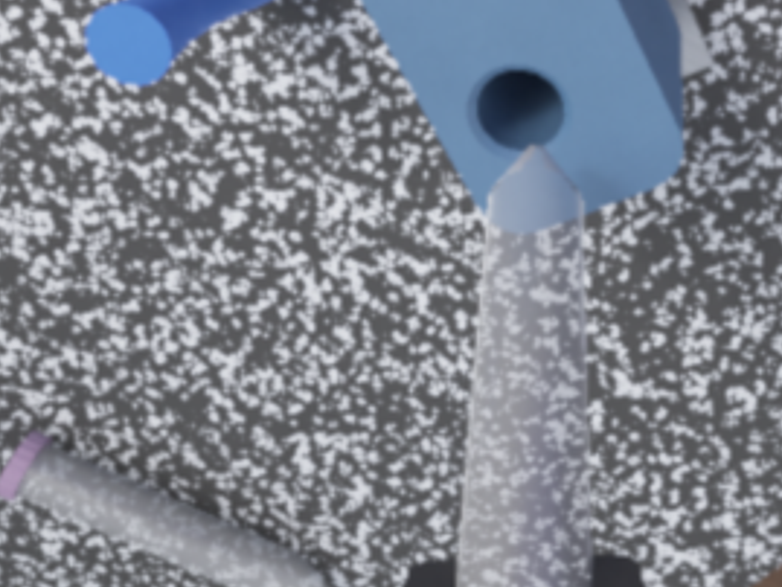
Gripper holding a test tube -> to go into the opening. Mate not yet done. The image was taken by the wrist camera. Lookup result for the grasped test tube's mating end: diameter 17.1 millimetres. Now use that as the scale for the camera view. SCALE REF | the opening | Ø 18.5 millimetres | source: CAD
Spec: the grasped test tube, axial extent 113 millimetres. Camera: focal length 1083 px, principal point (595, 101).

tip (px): (536, 153)
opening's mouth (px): (519, 114)
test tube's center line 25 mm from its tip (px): (534, 240)
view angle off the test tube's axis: 38°
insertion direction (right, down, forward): [0.07, -0.40, 0.92]
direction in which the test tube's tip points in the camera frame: [-0.03, -0.57, 0.82]
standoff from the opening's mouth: 14.9 mm
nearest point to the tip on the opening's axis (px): (509, 145)
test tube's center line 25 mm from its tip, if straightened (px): (520, 217)
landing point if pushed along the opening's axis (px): (545, 121)

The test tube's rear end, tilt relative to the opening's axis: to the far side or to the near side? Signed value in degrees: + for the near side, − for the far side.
-10

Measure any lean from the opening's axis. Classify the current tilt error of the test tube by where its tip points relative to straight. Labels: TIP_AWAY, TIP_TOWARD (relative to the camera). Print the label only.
TIP_TOWARD
